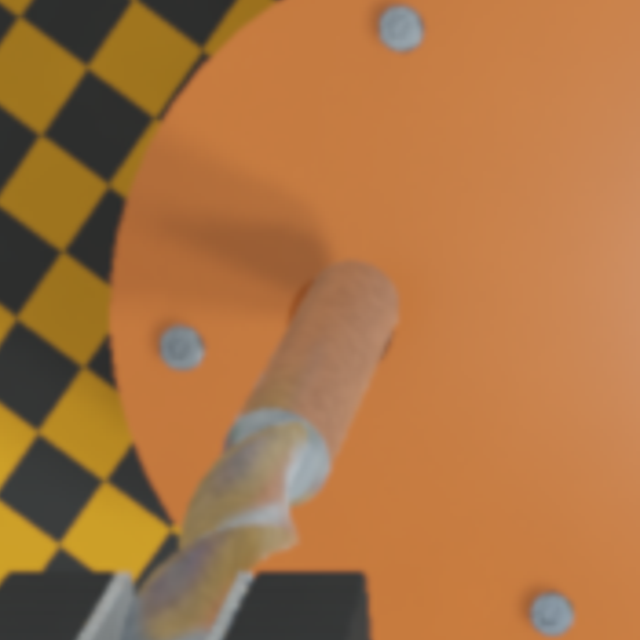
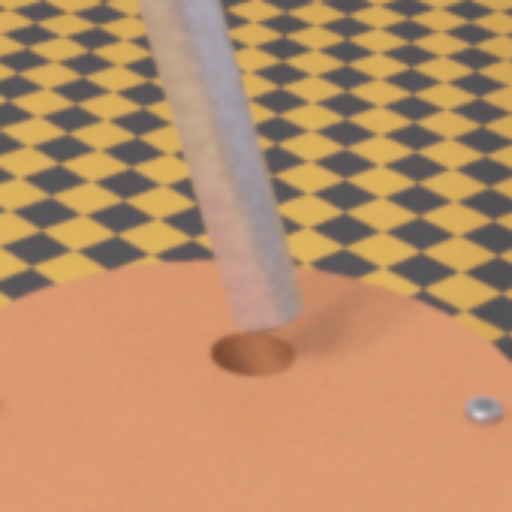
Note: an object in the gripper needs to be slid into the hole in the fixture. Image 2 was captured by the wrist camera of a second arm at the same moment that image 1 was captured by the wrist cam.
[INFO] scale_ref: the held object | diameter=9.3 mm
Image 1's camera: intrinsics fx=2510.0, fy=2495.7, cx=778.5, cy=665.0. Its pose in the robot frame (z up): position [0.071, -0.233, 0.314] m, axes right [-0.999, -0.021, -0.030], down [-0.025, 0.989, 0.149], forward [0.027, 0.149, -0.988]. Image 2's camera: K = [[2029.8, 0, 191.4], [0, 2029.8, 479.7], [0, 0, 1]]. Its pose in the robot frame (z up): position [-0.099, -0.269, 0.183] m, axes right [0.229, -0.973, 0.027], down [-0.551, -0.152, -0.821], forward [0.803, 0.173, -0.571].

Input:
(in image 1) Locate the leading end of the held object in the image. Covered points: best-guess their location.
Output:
(355, 301)
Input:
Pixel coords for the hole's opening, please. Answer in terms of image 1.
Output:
(340, 325)
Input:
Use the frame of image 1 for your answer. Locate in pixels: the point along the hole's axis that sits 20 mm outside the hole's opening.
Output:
(299, 328)
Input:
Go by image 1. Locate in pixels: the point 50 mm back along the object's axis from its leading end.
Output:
(266, 476)
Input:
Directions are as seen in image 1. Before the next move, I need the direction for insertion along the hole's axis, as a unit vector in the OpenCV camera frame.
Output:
[0.03, -0.15, 0.99]
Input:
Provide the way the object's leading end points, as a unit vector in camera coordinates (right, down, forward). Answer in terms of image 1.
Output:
[0.00, -0.43, 0.90]
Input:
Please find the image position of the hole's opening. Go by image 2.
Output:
(253, 353)
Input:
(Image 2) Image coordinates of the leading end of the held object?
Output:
(270, 317)
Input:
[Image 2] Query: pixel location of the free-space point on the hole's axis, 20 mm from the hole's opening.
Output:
(260, 217)
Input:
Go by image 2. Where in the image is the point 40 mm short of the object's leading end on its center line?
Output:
(186, 27)
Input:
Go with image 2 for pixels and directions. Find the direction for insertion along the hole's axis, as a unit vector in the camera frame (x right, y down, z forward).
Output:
[-0.03, 0.82, 0.57]
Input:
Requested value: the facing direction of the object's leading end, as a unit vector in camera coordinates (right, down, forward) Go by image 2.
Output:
[0.27, 0.81, 0.52]
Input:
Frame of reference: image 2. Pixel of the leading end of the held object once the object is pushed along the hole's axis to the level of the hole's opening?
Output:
(268, 368)
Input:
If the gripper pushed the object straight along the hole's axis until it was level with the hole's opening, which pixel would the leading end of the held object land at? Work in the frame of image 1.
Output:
(369, 300)
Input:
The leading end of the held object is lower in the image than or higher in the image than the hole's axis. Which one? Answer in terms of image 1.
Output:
higher
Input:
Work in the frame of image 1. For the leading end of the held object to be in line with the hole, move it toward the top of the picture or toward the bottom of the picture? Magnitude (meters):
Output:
down, 0.0026 m
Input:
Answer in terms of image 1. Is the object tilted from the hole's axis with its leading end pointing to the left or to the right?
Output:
left
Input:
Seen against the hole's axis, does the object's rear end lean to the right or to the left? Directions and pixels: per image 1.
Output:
right
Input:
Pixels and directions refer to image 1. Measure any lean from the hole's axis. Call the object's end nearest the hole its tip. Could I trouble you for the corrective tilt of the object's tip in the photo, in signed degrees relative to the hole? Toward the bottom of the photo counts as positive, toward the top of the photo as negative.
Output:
+17°
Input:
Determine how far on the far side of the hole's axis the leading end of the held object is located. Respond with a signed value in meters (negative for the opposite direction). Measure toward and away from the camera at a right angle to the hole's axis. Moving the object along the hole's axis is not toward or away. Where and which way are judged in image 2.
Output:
-0.0036
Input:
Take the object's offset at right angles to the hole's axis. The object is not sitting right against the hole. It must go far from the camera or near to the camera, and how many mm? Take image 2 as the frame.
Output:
Far from the camera, by 3.6 mm.
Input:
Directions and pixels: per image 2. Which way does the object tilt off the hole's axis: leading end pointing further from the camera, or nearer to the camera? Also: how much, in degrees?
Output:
nearer, 1 degree
